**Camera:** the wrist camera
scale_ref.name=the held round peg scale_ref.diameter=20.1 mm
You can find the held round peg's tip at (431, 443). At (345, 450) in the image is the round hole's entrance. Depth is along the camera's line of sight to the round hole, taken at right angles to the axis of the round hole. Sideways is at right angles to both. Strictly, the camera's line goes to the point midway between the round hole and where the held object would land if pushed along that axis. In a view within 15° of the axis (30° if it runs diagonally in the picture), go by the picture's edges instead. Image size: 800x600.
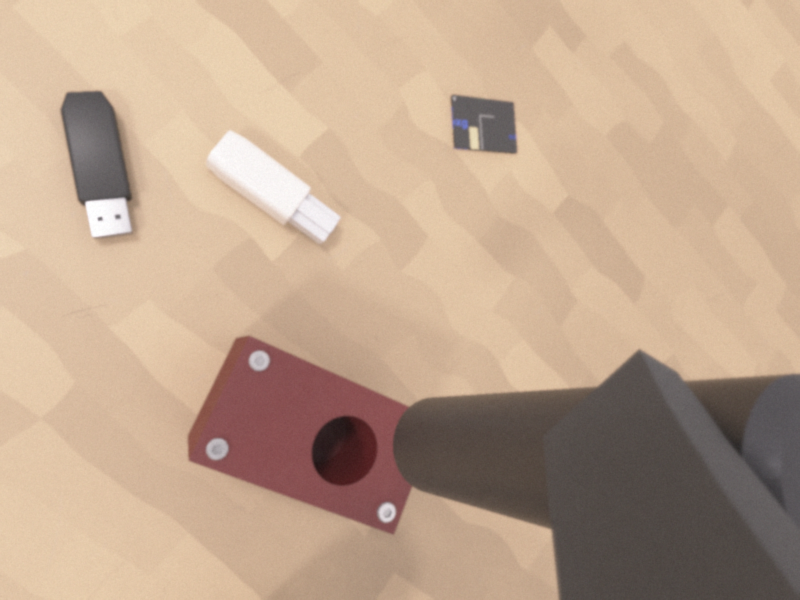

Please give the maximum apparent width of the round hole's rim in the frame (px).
72
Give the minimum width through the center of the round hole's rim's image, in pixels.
65
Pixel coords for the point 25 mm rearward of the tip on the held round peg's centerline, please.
(493, 450)
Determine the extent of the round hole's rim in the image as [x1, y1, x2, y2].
[311, 415, 377, 485]
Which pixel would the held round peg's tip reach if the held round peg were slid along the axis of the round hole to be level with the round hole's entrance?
(362, 416)
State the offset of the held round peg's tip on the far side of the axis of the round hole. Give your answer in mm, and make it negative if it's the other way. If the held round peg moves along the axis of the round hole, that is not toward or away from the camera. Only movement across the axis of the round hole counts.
0.1
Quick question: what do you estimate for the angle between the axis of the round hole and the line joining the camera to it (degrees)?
18.9
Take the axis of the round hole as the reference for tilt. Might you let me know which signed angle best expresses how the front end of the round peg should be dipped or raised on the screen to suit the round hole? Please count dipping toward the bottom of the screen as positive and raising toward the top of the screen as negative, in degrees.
-6.4°
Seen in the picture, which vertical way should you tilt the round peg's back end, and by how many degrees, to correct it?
Down, 6.4°
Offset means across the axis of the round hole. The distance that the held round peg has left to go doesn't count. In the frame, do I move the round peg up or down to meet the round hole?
down
